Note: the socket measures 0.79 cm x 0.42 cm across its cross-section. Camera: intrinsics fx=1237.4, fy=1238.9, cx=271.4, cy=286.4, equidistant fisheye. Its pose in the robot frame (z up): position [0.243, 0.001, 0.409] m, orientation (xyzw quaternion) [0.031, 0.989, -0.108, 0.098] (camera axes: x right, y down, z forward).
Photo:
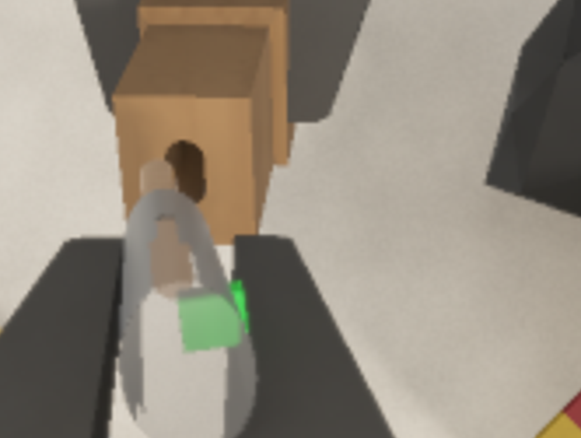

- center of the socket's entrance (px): [185, 173]
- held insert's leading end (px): [159, 193]
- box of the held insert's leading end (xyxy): [139, 158, 179, 227]
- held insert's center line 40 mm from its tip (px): [183, 345]
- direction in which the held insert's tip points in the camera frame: [-0.13, -0.34, 0.93]
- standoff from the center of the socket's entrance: 5.6 mm
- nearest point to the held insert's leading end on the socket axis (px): [176, 200]
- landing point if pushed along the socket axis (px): [169, 165]
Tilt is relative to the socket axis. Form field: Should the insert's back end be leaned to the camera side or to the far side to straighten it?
The back end should be leaned 18.6° to the far side.
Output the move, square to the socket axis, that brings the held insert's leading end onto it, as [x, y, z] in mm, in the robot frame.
[-1.5, 0.7, -0.8]
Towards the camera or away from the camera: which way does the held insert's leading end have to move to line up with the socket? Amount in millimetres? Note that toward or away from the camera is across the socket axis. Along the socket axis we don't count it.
away, 0.2 mm
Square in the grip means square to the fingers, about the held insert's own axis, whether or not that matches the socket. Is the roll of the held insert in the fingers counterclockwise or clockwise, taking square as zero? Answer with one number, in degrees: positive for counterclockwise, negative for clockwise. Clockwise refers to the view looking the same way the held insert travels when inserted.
5.2
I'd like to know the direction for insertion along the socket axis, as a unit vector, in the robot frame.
[0.00, -0.73, -0.68]
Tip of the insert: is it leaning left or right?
Left.
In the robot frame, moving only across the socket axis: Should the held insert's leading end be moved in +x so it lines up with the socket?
no
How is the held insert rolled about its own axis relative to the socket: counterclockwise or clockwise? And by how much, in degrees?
counterclockwise, 4.1°
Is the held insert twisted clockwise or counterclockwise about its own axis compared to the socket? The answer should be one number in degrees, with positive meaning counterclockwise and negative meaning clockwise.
4.1
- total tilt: 20.2°
